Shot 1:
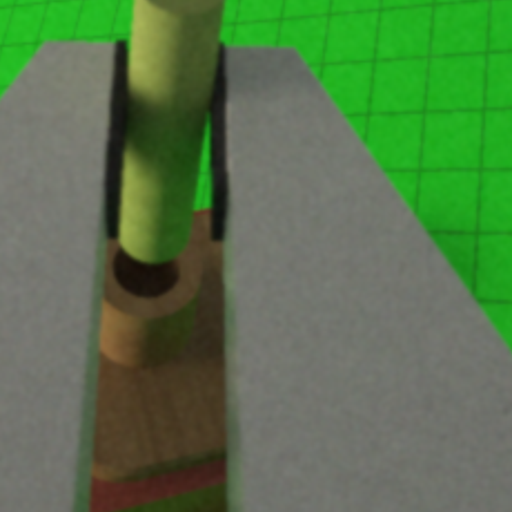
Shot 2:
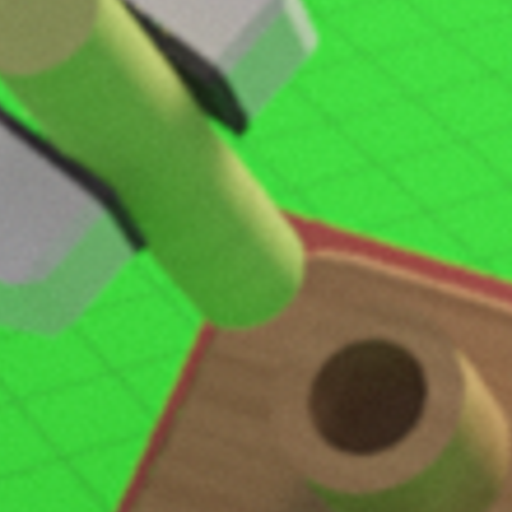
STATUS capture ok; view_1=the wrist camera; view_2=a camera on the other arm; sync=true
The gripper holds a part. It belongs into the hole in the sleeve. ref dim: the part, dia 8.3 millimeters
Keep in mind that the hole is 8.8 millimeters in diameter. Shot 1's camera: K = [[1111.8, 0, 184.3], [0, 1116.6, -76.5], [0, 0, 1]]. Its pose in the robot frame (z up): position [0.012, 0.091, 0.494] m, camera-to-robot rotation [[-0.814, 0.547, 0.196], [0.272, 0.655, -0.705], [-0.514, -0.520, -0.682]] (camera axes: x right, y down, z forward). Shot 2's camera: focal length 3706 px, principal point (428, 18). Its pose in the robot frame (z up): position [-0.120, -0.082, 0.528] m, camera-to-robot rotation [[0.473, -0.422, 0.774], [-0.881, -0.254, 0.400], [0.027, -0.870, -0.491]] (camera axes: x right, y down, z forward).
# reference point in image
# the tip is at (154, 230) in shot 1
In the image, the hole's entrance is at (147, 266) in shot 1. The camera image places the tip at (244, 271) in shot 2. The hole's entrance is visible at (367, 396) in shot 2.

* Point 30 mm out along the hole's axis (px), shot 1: (163, 116)
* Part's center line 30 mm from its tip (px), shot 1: (173, 52)
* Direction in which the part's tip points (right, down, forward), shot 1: [-0.08, 0.75, 0.66]
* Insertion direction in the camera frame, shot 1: [-0.08, 0.75, 0.66]
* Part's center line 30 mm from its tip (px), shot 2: (90, 80)
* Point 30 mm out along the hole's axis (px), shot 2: (234, 229)
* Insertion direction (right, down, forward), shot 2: [0.26, 0.44, 0.86]
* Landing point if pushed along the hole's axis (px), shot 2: (314, 357)
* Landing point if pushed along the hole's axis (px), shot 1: (145, 304)
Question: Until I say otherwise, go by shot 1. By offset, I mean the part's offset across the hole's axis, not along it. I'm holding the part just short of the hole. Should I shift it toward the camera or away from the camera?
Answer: I should shift it away from the camera.
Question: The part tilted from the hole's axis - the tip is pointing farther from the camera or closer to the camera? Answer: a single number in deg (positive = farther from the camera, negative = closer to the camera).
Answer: 0
